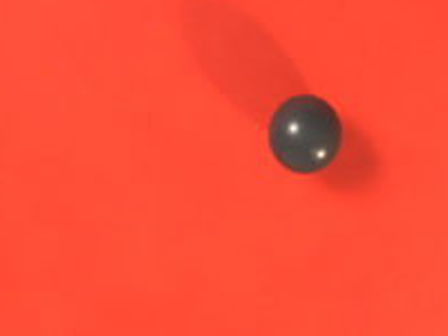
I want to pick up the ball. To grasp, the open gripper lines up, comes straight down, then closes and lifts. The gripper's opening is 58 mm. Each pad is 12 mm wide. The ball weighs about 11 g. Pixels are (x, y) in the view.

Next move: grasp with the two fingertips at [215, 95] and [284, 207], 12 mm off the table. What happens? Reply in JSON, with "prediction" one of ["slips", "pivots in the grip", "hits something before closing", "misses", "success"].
{"prediction": "misses"}
